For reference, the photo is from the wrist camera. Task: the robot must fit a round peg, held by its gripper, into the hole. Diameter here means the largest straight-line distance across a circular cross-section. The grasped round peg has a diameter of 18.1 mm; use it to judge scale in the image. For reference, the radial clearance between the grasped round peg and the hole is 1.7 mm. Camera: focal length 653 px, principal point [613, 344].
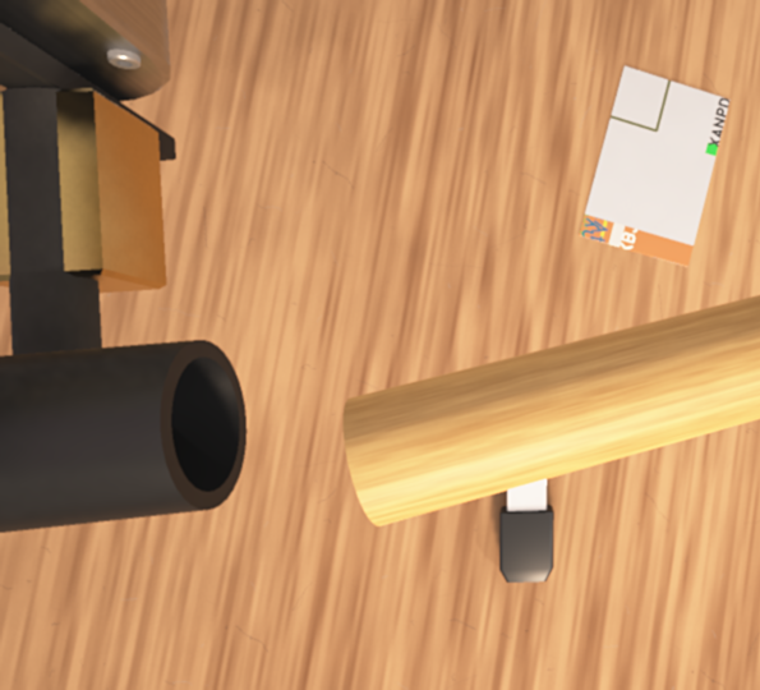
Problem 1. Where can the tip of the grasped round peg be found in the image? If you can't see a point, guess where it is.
[366, 461]
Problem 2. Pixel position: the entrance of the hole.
[208, 423]
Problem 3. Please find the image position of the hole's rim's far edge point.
[239, 422]
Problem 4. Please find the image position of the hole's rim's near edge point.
[171, 424]
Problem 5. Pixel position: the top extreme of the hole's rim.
[206, 357]
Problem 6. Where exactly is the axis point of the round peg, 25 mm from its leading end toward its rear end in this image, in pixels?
[541, 414]
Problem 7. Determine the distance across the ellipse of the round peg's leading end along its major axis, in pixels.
130
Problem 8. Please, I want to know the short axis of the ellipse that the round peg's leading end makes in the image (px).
33
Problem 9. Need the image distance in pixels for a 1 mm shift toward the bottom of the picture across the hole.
6.3
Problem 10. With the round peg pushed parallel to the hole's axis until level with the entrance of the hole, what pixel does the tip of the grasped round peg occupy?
[149, 483]
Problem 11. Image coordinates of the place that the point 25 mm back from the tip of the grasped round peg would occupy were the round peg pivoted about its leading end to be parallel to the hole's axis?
[546, 442]
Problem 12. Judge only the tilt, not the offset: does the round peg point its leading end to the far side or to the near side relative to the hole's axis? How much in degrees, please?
1° to the near side
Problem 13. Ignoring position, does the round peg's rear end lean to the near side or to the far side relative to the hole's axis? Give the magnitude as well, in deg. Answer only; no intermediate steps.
1° to the far side
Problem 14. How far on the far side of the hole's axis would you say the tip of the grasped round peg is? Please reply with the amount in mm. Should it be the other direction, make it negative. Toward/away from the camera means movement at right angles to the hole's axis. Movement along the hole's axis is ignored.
-16.4
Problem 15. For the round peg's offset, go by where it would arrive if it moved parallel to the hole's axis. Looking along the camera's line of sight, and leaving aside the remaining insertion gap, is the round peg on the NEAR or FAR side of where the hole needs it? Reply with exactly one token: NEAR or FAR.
NEAR
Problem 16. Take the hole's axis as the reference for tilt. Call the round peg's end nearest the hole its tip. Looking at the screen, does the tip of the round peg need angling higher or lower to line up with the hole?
Higher
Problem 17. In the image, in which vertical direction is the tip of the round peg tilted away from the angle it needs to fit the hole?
Down
